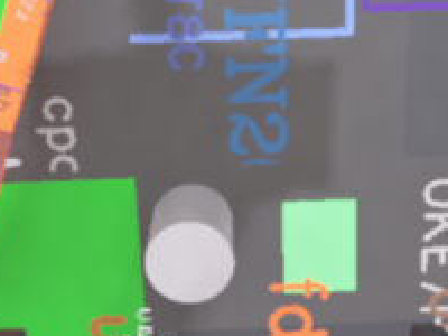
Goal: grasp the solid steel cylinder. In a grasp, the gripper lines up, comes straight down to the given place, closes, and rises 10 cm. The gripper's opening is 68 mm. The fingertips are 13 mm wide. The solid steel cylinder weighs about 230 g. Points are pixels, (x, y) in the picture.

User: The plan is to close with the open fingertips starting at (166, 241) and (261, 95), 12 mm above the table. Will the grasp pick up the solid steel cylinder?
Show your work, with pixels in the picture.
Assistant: Way in: a finger hits the solid steel cylinder at (174, 278).
Answer: No.
